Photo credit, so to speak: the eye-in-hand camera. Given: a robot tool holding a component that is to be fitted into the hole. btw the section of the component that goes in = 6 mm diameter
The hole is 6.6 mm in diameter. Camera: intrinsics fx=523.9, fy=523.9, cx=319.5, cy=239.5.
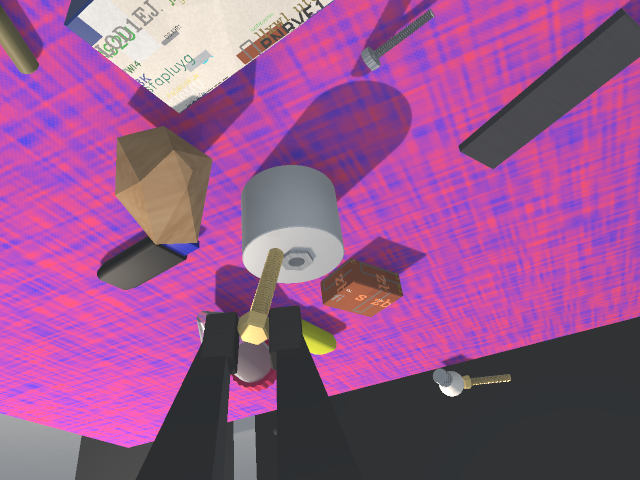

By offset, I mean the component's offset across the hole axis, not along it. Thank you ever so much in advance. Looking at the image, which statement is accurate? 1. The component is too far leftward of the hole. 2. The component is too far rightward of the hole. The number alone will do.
1
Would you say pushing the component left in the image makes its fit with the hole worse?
Yes
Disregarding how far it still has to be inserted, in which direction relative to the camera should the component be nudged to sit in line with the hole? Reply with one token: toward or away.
away
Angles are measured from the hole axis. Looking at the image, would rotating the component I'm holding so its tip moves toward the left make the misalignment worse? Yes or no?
No
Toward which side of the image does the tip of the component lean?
Right
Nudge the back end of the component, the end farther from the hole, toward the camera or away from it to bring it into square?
Away from it
